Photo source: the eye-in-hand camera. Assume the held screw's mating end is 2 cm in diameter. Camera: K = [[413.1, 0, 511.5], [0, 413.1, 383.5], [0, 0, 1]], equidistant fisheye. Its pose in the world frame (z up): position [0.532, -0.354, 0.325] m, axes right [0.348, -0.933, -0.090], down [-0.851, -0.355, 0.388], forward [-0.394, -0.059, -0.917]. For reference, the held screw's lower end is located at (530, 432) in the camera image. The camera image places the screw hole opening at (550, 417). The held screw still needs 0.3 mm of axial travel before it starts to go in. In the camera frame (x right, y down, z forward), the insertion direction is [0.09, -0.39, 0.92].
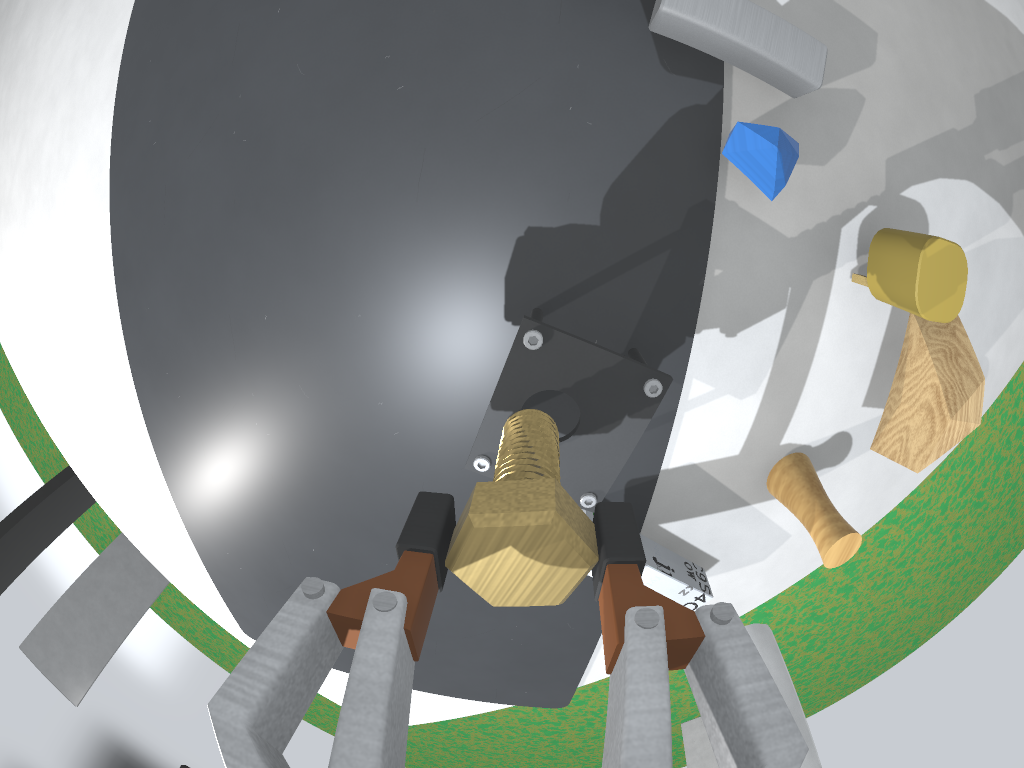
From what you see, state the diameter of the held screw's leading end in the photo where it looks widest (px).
51 px

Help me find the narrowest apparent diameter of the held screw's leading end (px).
44 px

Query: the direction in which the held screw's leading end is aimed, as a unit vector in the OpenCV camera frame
[0.08, -0.37, 0.92]

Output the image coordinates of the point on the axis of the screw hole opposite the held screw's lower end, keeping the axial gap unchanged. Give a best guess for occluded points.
(550, 418)

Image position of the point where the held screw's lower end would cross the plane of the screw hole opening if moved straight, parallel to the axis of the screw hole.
(530, 432)

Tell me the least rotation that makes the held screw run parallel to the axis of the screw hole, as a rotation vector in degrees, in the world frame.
[0, -1, 0]

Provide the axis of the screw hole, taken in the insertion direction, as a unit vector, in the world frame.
[0.00, 0.00, -1.00]

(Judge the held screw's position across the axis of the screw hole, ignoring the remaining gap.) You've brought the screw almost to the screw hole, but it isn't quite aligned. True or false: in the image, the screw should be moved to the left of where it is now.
False

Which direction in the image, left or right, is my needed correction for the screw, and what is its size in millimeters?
Right, 6.6 mm

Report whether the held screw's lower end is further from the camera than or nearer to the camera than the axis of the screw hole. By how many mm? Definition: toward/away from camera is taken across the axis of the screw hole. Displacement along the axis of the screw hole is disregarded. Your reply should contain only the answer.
further, 6.2 mm

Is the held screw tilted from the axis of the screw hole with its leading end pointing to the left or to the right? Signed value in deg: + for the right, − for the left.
-1

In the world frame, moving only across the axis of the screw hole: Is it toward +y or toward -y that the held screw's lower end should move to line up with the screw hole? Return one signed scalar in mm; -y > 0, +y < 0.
+4.1
